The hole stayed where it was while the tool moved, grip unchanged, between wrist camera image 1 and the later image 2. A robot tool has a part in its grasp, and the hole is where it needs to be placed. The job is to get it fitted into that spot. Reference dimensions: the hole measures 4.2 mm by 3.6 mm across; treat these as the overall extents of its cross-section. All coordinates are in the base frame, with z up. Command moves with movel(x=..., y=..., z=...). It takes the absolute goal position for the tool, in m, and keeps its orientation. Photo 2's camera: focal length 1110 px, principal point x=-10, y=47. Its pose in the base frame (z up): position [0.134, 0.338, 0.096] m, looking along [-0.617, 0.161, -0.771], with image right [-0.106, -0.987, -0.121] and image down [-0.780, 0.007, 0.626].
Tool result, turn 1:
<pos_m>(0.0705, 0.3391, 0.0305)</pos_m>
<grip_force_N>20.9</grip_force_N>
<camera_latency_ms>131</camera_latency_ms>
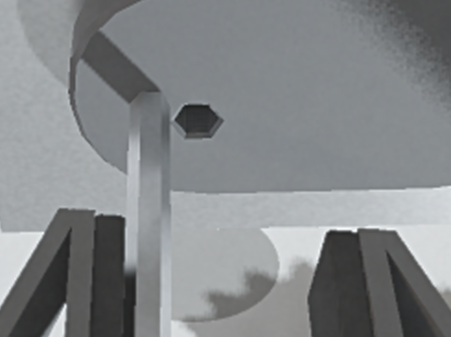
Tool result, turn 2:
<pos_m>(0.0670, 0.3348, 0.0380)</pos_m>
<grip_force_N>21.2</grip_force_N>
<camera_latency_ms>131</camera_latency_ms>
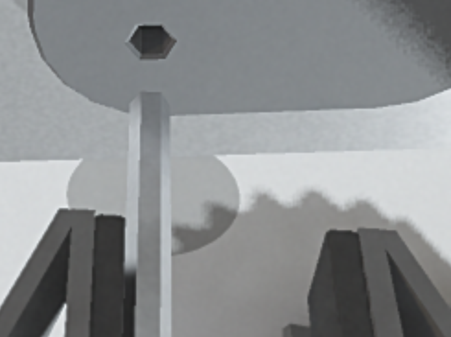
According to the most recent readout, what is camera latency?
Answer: 131 ms
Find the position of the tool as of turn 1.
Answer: (0.0705, 0.3391, 0.0305)
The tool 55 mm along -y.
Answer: movel(x=0.0670, y=0.2798, z=0.0380)
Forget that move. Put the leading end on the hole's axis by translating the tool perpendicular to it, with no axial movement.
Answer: movel(x=0.0681, y=0.3348, z=0.0380)
